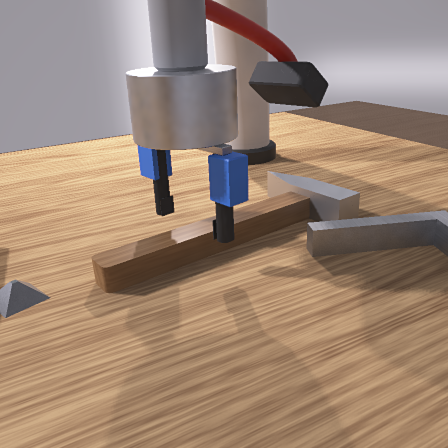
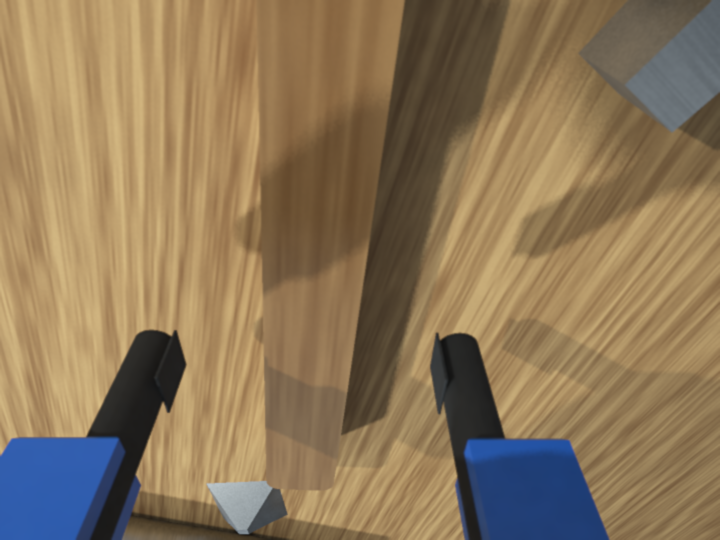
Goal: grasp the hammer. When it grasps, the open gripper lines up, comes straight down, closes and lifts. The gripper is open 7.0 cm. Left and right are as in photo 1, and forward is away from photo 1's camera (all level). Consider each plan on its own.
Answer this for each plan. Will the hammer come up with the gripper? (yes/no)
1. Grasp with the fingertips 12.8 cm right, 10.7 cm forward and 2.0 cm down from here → no
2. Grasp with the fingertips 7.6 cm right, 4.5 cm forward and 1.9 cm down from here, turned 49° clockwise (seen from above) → no
